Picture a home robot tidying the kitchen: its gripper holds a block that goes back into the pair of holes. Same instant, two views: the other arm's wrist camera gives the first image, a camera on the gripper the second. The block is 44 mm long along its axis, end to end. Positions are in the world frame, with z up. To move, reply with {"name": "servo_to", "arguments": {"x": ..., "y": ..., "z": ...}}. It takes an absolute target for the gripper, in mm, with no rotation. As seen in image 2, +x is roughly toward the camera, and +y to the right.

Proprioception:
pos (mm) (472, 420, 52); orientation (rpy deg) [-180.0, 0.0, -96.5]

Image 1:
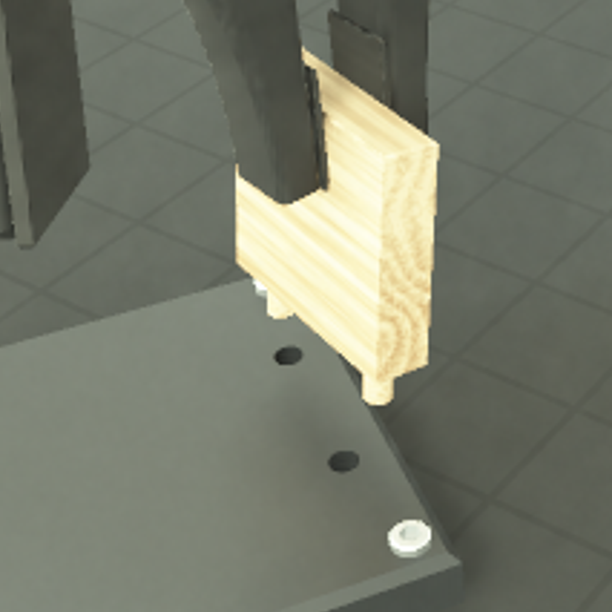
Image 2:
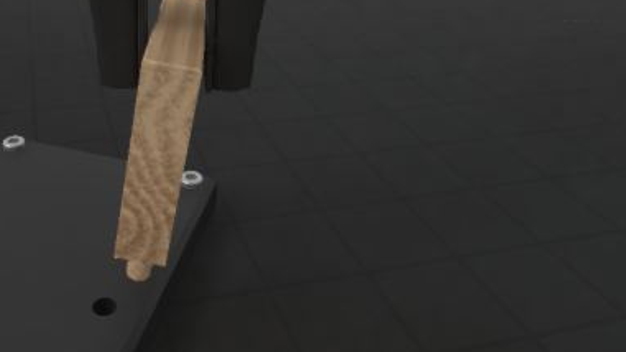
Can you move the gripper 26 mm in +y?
{"name": "servo_to", "arguments": {"x": 472, "y": 446, "z": 52}}

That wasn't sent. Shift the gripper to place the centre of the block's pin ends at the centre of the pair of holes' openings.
{"name": "servo_to", "arguments": {"x": 471, "y": 417, "z": 43}}

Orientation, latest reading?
[-180.0, 0.0, -96.5]
